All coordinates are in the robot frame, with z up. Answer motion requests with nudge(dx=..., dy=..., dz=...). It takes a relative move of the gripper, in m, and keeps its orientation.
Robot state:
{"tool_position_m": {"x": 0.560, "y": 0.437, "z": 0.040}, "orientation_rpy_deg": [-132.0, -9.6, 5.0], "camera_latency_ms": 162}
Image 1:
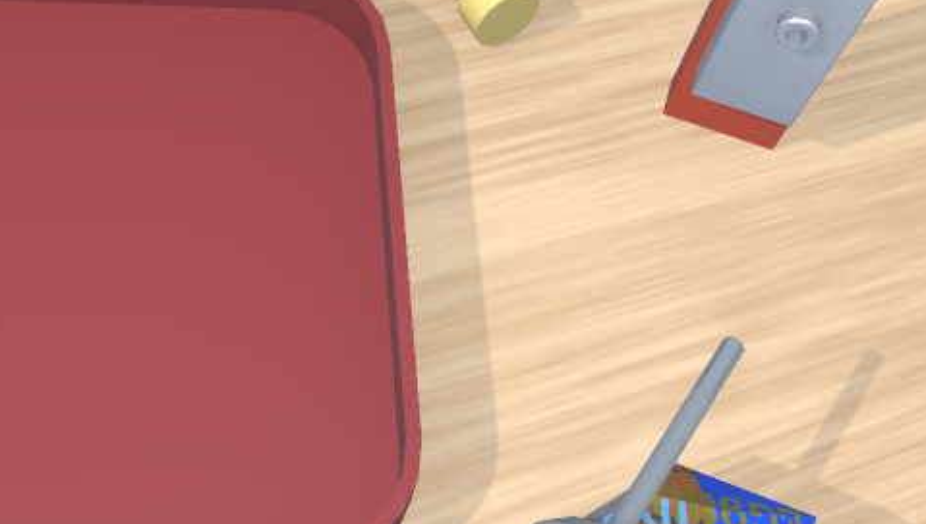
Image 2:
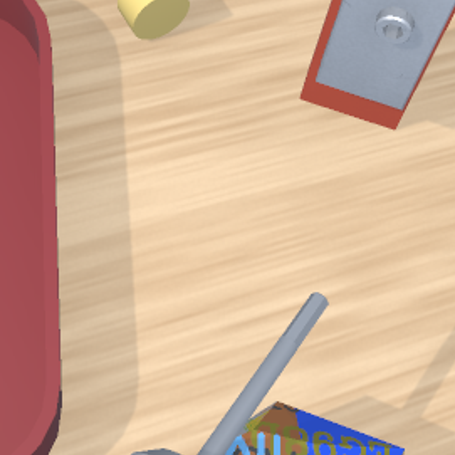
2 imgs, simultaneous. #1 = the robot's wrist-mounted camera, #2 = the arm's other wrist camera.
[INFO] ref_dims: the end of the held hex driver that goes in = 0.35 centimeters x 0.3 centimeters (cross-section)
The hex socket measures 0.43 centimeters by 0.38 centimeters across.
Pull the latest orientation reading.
[-132.0, -9.6, 5.0]

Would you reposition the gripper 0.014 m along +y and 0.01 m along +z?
nudge(dx=0.000, dy=0.014, dz=0.010)
